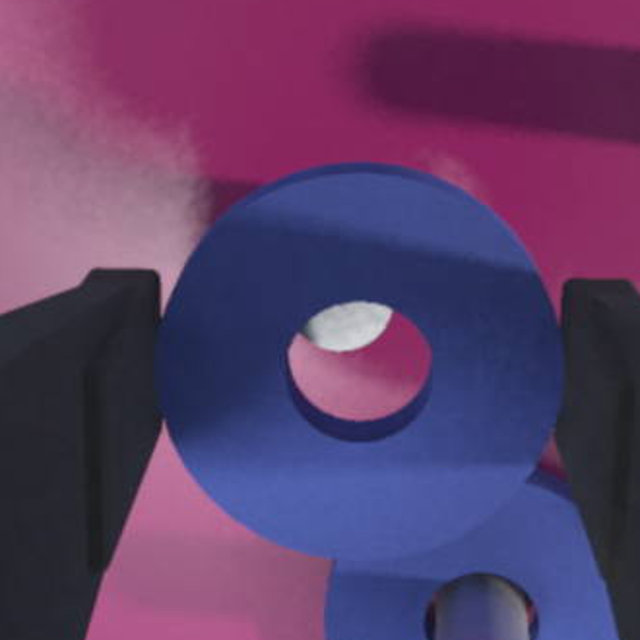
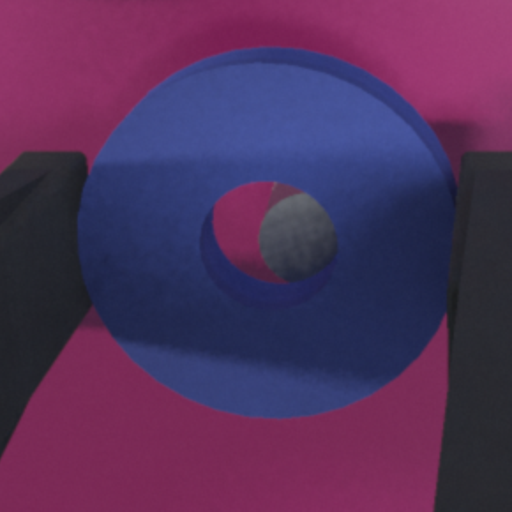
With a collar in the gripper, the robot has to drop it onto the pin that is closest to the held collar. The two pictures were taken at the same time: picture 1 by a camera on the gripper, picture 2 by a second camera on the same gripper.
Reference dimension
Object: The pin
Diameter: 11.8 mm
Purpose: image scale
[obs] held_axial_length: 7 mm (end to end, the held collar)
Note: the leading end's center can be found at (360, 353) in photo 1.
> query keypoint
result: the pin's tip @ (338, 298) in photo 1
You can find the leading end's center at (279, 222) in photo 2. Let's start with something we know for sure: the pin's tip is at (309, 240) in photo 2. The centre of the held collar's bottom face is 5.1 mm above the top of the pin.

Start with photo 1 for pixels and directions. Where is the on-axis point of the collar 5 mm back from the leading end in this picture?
(359, 368)
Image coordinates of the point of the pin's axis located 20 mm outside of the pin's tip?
(322, 355)
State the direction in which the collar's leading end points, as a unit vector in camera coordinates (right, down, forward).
[0.00, -0.25, 0.97]
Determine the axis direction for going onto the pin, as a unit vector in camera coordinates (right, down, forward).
[0.06, -0.25, 0.97]
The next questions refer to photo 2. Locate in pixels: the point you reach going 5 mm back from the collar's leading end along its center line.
(271, 240)
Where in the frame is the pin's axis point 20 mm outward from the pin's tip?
(291, 320)
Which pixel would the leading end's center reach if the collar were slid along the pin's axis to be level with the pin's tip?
(284, 204)
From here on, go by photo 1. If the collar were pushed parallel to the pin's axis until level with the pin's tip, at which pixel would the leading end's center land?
(363, 339)
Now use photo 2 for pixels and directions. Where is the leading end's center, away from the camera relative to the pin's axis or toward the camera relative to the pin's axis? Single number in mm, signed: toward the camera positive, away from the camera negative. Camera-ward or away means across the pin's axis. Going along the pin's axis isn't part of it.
3.6
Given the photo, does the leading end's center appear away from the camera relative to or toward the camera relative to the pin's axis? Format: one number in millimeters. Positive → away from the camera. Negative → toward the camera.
-3.6
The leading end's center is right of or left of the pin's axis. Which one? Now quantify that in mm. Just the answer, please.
left, 3.8 mm
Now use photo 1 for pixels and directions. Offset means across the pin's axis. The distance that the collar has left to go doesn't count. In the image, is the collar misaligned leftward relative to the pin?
No
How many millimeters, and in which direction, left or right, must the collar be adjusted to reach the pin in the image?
3.6 mm, left
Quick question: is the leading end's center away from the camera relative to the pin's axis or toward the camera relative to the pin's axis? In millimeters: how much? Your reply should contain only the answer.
away, 3.8 mm
